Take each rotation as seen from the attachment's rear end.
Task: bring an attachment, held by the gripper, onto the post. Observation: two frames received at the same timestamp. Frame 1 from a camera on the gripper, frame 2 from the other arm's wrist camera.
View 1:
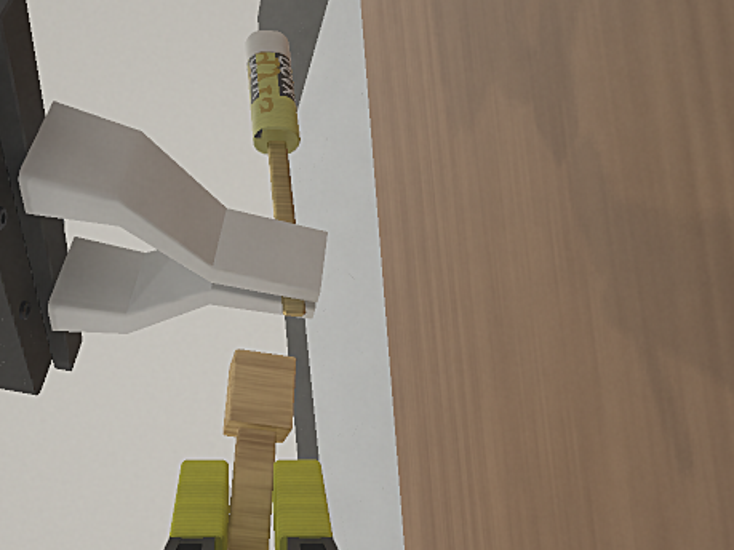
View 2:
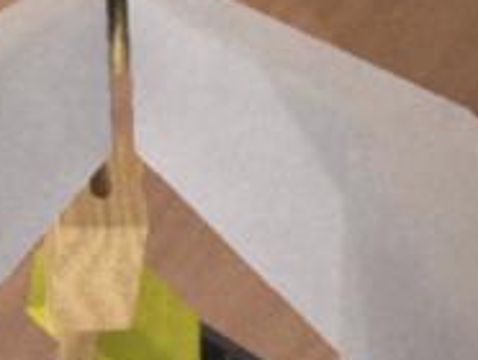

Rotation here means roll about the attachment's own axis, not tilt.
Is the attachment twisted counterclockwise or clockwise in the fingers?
Clockwise
